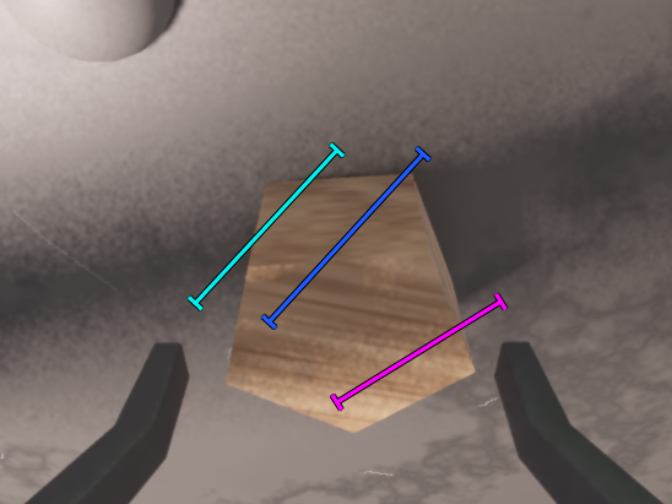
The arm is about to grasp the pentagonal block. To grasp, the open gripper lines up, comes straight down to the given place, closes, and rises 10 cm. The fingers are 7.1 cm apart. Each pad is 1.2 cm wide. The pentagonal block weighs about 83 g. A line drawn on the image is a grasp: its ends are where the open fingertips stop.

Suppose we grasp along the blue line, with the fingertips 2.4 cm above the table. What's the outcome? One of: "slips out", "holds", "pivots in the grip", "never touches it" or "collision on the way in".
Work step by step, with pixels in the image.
Open fingertips: [269, 321] and [423, 154]
Way in: a finger hits the pentagonal block at [279, 373].
Answer: collision on the way in
